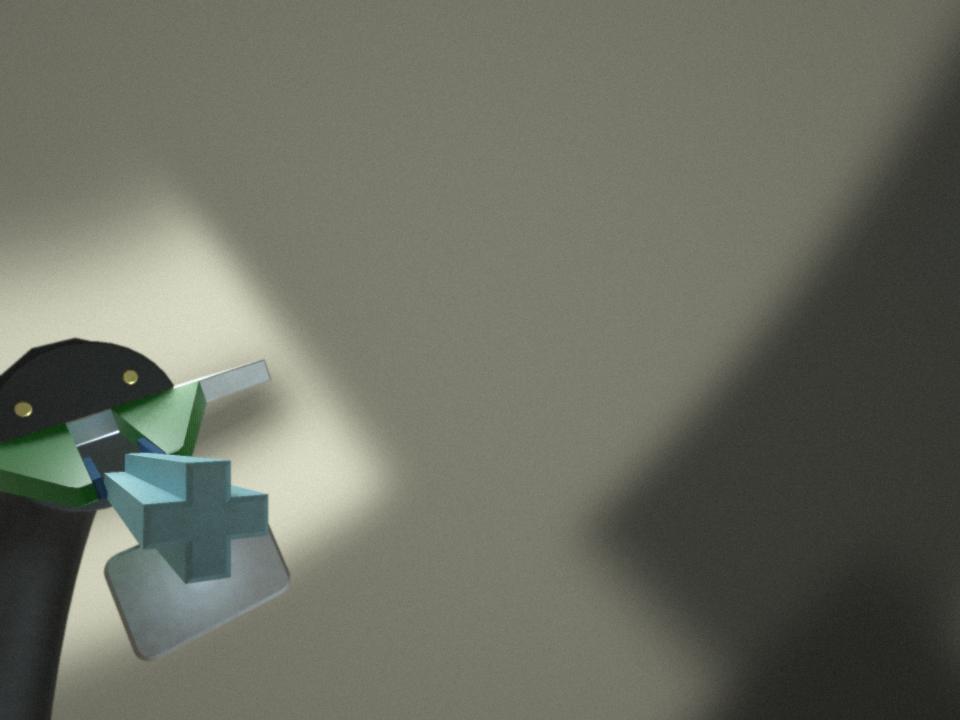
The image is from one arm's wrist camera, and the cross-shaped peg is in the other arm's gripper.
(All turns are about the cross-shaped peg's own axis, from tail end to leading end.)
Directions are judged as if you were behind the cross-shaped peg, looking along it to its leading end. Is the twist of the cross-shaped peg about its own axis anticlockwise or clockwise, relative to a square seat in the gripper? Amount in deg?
anticlockwise, 20°

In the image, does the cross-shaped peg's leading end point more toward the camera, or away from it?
toward
